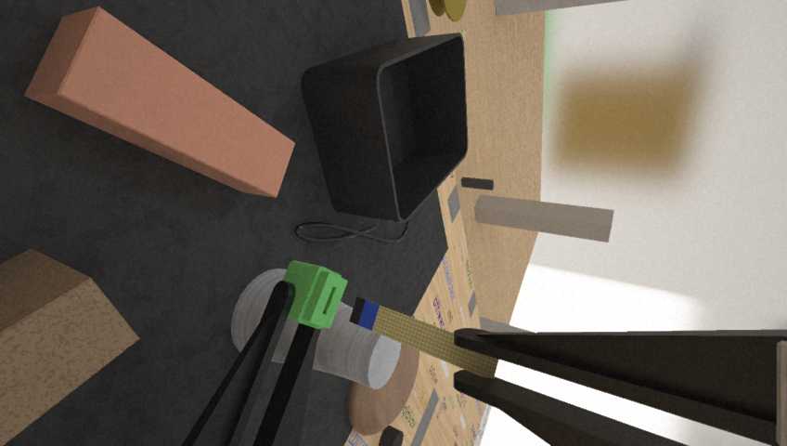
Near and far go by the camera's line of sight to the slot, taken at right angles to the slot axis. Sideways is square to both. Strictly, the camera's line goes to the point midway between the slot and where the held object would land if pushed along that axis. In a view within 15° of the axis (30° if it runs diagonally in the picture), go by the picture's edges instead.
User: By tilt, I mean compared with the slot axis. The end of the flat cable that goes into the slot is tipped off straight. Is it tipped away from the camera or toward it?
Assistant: toward
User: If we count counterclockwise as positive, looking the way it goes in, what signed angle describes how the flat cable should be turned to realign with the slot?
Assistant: -10.5°
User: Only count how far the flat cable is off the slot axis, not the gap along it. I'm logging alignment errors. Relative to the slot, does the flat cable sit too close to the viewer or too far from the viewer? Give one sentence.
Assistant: It sits too far from the viewer.
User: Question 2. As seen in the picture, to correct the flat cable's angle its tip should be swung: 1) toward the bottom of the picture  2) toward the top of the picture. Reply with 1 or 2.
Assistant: 1
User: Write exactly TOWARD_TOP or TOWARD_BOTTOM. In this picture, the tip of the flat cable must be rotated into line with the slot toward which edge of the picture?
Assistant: TOWARD_BOTTOM
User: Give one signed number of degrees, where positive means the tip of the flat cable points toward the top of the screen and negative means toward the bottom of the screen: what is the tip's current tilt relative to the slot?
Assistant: 3.7
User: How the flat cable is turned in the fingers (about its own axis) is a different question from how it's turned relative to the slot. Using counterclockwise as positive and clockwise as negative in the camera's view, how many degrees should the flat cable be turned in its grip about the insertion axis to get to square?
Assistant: +12.6°
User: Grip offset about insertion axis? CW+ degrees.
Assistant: +12.6°
